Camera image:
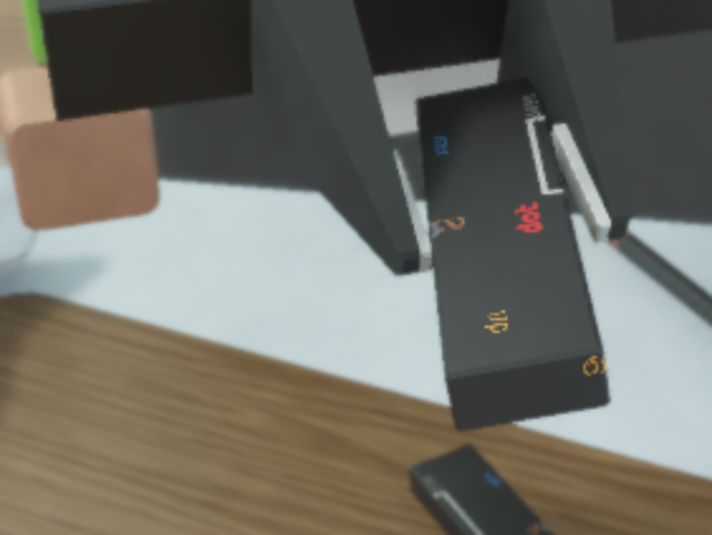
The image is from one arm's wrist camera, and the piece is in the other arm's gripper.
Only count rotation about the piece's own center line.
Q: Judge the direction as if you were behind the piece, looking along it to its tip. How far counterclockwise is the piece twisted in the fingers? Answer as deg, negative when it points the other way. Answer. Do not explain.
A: -10
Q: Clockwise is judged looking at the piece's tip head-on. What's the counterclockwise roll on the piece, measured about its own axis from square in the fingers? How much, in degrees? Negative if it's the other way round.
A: 10
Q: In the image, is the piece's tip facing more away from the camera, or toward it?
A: Toward
